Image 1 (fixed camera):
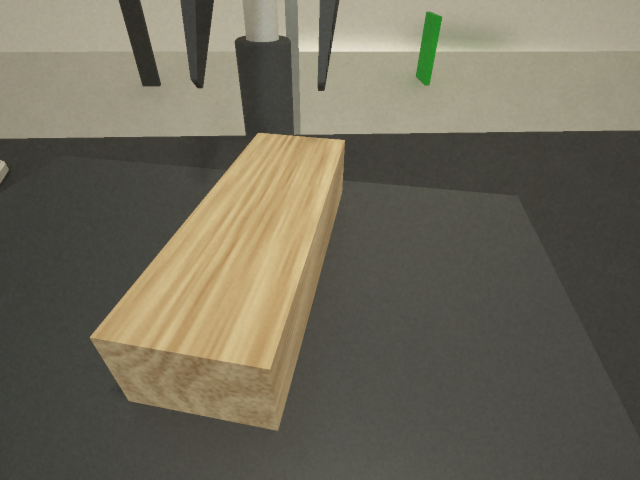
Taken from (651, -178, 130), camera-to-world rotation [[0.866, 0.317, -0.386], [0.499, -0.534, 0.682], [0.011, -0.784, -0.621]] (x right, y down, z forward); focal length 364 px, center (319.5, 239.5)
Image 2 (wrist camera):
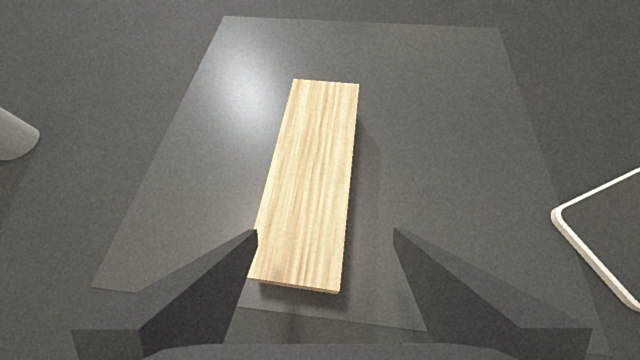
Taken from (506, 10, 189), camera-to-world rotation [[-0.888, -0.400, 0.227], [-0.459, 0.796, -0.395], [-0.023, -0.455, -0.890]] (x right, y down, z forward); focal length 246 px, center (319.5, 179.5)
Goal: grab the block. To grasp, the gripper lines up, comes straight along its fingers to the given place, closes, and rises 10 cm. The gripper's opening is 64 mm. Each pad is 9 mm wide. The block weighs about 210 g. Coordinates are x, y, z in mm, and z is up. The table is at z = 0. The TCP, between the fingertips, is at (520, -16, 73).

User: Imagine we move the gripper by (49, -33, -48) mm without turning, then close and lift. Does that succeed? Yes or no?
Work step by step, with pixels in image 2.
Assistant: Open fingertips: (244, 184) and (329, 183)
Their height above the table: 24 mm
Way in: a finger hits the block at (334, 194).
Answer: No

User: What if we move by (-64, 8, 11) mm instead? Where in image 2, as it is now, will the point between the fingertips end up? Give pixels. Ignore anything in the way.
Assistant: (470, 328)

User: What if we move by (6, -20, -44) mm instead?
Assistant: (331, 222)

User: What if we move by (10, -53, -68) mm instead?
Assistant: (344, 194)

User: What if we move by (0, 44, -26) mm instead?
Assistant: (285, 327)
